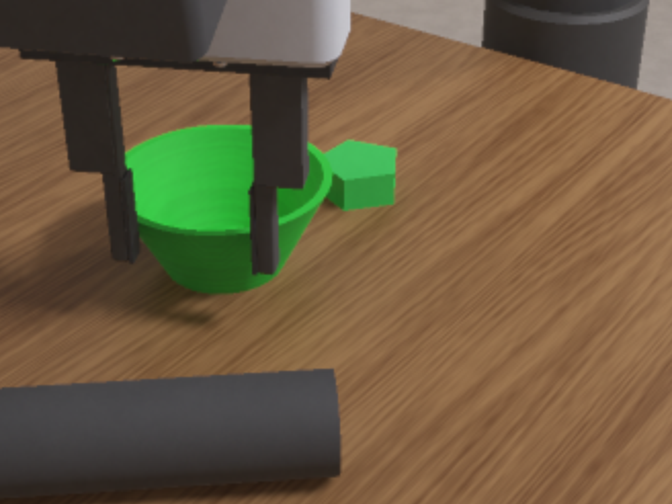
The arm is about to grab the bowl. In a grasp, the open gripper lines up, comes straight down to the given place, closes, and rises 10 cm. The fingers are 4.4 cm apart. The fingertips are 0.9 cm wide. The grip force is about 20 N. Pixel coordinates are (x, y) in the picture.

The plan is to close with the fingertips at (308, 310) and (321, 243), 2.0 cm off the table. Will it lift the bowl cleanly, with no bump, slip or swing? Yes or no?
No
